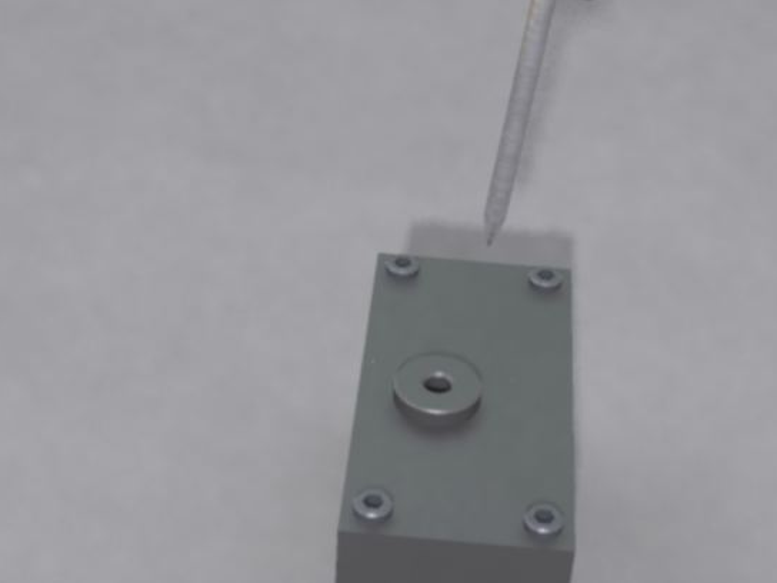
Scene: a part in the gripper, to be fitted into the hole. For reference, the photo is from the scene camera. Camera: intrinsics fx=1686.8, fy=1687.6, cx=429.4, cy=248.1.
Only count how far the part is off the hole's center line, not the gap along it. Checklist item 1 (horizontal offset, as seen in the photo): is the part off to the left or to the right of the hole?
Right
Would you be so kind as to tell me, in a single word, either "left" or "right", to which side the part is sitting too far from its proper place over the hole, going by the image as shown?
right
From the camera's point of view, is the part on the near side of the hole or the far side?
The far side.
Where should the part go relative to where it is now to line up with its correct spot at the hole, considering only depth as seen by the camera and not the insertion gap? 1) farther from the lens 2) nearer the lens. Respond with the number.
2
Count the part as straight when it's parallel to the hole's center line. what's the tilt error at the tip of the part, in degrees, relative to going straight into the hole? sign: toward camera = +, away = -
+5°
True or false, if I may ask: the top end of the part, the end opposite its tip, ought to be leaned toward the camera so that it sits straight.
True
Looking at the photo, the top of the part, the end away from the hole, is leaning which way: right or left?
right
